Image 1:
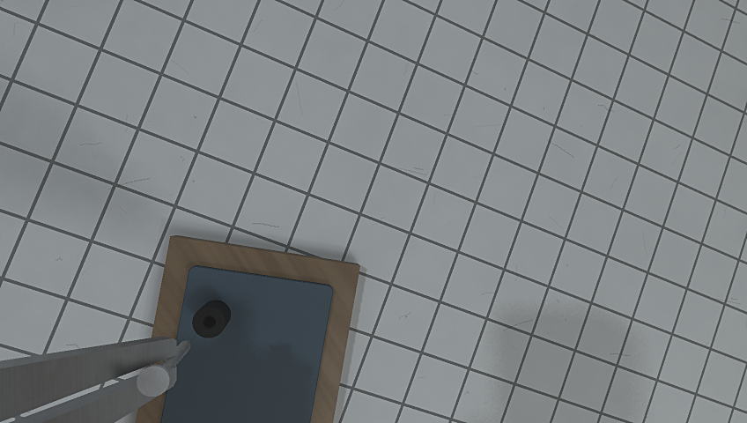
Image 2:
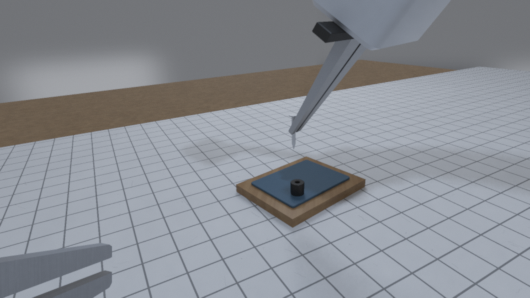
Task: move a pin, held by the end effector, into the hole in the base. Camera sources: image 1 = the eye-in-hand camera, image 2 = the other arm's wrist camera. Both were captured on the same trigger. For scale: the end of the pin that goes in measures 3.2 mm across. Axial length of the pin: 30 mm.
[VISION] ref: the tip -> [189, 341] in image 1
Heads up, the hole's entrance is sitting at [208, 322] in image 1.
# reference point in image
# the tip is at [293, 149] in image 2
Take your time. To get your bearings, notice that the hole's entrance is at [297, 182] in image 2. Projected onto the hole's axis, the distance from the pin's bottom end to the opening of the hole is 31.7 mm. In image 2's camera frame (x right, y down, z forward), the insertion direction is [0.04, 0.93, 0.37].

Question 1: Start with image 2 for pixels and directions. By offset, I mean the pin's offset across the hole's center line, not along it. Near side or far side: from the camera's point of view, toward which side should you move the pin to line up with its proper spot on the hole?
Far side
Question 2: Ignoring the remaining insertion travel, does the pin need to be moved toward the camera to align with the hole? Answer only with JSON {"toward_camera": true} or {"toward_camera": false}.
{"toward_camera": false}
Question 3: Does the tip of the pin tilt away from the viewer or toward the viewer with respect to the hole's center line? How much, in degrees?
0°
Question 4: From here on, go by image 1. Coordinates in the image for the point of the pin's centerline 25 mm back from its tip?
[160, 373]
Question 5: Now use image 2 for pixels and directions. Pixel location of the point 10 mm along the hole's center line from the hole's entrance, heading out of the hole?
[297, 171]
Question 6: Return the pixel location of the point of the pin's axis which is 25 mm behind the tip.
[293, 120]
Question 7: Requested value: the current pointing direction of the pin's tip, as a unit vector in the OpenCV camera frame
[0.04, 0.93, 0.37]
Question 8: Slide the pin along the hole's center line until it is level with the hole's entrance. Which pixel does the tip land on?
[293, 182]
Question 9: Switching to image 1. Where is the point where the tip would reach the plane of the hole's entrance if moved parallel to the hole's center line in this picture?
[213, 314]
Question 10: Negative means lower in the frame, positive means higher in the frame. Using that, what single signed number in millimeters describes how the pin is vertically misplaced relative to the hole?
+3 mm
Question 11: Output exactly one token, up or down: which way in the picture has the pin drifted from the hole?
up
